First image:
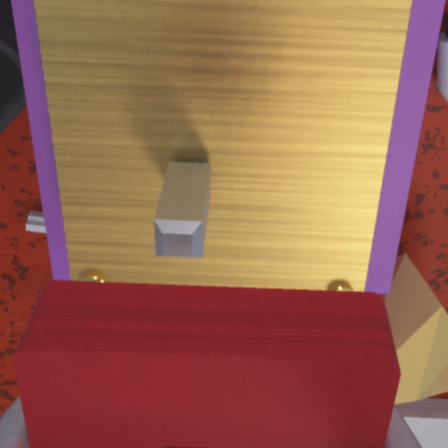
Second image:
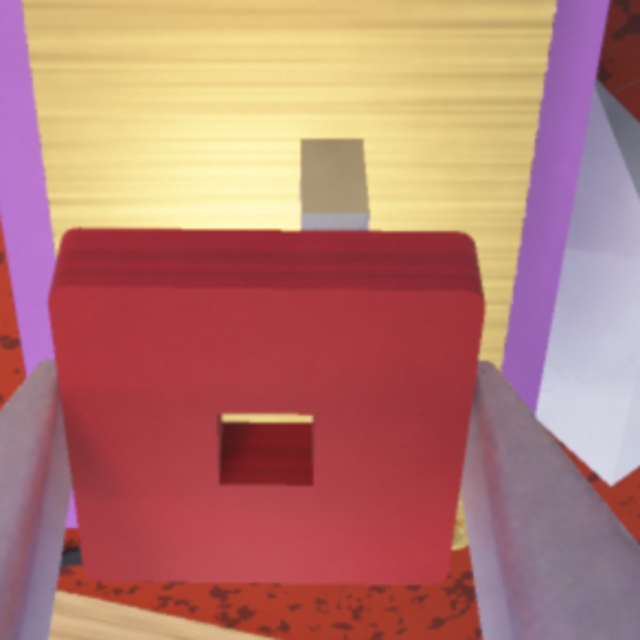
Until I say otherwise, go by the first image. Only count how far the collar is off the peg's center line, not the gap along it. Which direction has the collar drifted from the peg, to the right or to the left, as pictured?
It has drifted to the right.
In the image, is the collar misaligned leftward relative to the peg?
No
